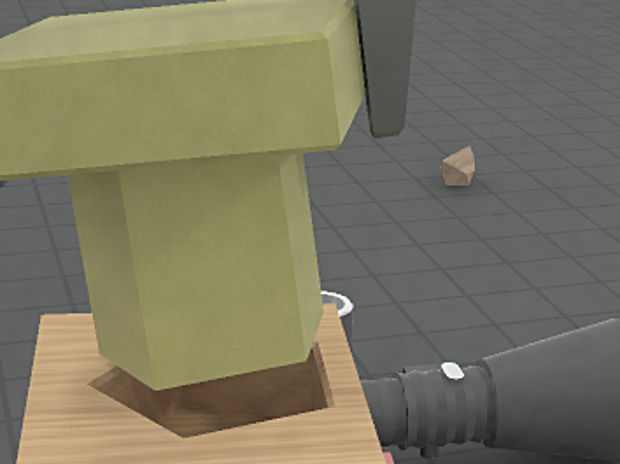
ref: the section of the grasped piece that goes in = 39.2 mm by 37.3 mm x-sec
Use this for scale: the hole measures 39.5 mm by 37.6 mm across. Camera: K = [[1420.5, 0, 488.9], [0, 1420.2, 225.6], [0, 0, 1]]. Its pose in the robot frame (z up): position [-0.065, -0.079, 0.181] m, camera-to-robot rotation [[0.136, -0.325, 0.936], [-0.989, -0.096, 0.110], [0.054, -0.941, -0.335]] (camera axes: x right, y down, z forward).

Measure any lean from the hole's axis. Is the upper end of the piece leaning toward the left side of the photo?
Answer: Yes
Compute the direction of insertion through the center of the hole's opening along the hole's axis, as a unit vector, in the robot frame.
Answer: [0.00, 0.00, -1.00]
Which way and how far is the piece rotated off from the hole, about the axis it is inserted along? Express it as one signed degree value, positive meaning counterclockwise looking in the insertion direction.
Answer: -13.1°
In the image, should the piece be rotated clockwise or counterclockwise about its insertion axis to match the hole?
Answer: counterclockwise
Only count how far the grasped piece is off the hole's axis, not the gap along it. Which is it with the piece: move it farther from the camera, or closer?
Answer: Move it closer to the camera, 3.8 mm.
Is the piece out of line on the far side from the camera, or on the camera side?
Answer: On the far side from the camera, 3.8 mm.
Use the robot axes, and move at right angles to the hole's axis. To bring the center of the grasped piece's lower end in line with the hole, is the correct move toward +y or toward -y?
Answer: -y
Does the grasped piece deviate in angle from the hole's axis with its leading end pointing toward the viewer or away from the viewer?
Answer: Toward
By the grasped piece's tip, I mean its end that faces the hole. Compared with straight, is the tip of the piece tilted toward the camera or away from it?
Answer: The tip is tilted 5.3° toward the camera.
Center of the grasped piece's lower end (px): (218, 343)
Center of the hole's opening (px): (221, 377)
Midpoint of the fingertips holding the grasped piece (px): (192, 158)
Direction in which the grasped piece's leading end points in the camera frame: [0.09, 0.96, 0.27]
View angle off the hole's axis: 64.2°
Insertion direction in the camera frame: [-0.05, 0.94, 0.33]
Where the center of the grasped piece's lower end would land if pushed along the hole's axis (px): (218, 367)
